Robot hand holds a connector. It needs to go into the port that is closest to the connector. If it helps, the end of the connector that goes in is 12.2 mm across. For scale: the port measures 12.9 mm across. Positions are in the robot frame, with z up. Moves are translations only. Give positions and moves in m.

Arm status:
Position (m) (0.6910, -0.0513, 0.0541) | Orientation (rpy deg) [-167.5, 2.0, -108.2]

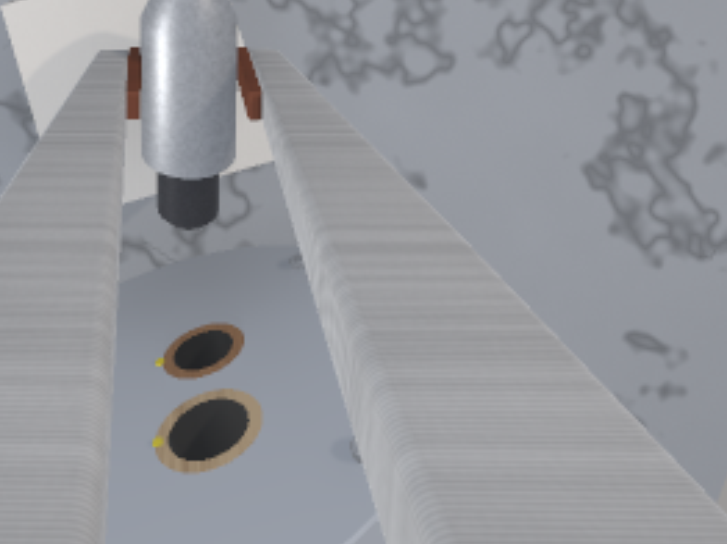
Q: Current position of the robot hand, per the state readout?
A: (0.6910, -0.0513, 0.0541)
